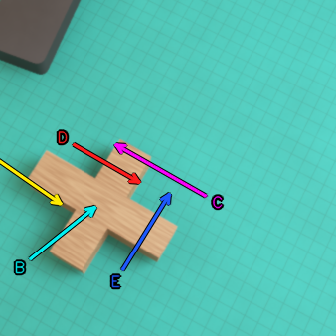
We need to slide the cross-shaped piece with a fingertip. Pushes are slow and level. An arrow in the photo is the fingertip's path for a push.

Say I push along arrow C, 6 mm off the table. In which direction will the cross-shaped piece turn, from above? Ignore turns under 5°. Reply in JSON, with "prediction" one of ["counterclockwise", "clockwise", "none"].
{"prediction": "counterclockwise"}
